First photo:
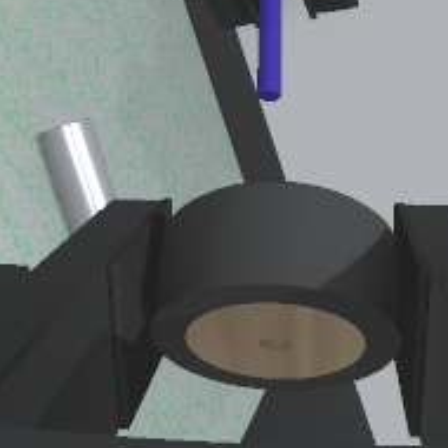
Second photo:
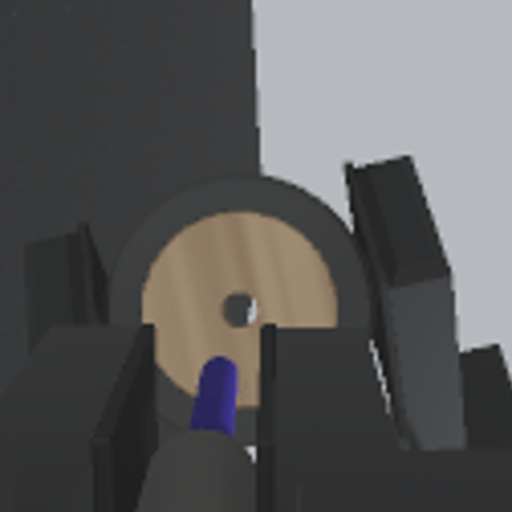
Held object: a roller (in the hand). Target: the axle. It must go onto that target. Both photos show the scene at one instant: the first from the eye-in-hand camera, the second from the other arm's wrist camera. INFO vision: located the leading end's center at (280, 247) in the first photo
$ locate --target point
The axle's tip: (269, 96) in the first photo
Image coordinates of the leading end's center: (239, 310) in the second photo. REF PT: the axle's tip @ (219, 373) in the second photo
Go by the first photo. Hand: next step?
Tilt the roller's tail end 3 degrees right and 11 degrees farther from the camera, pivoting on its leading end. Move the roller 1 mm left and 1 mm closer to the camera. Then guide it straight on.
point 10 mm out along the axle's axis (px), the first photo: (269, 158)
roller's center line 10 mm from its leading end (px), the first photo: (276, 314)
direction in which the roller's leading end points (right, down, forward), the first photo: [0.02, -0.81, 0.59]
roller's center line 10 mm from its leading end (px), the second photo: (241, 308)
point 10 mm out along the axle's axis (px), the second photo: (223, 348)
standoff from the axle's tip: 23 mm
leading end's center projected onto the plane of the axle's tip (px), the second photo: (232, 362)
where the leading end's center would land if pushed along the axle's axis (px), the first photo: (279, 99)
